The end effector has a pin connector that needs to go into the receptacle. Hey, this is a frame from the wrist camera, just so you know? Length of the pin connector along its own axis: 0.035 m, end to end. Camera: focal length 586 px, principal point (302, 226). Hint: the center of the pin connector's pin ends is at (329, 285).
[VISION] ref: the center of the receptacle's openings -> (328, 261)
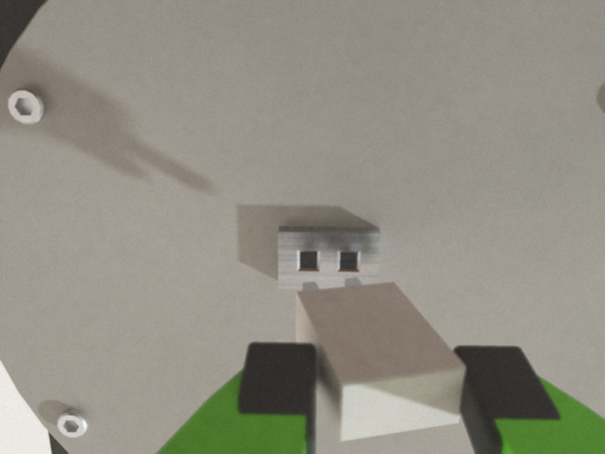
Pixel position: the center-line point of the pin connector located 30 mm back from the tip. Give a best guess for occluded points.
(388, 382)
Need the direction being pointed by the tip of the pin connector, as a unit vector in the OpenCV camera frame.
[-0.23, -0.35, 0.91]
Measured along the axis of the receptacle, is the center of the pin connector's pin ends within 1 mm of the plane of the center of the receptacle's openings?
no
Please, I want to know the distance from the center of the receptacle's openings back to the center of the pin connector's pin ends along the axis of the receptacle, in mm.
9 mm
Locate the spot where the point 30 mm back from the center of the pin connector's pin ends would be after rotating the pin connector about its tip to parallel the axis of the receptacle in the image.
(334, 378)
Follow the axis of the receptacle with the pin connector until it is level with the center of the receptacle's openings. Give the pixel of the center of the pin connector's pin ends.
(328, 266)
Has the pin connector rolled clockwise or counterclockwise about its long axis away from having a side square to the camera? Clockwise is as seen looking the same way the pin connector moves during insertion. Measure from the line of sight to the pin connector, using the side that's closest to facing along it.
clockwise
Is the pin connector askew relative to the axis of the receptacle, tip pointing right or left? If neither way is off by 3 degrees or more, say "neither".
left
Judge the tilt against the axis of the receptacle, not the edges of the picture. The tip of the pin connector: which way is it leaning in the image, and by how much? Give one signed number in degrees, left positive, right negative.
14°
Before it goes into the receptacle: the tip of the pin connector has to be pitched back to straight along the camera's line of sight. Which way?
Away from the lens
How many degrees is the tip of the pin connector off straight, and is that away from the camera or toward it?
3°, toward the camera
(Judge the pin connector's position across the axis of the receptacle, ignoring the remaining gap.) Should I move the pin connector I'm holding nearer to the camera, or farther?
I should move it nearer.
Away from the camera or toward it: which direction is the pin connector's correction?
Toward the camera.
